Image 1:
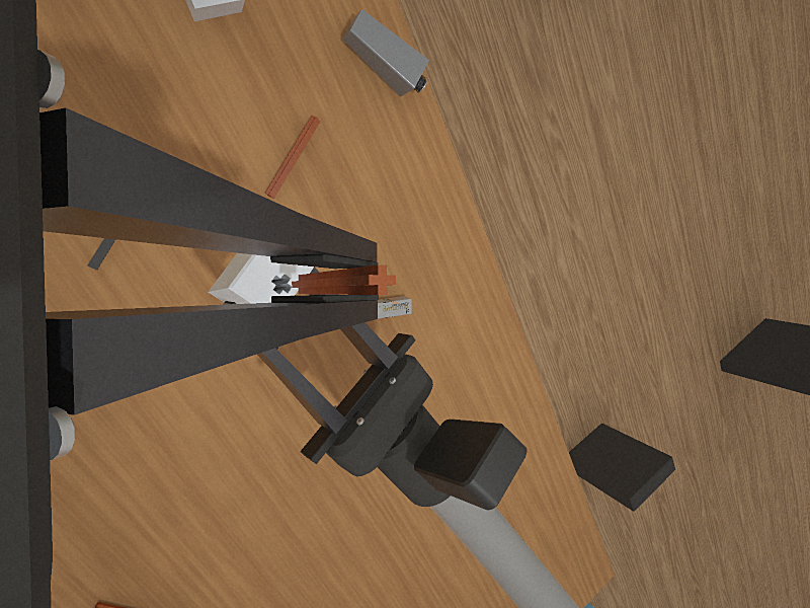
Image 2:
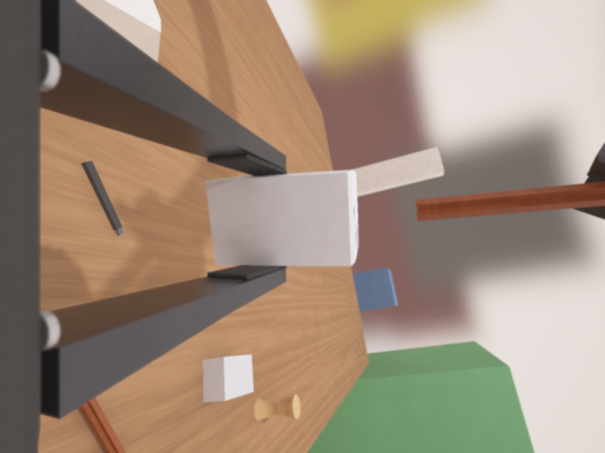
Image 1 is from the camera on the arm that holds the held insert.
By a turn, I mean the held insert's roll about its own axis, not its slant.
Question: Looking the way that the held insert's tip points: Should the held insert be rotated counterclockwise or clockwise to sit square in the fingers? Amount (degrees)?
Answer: 0 deg
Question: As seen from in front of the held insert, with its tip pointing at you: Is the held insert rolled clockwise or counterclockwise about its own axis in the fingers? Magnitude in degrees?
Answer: 0 deg
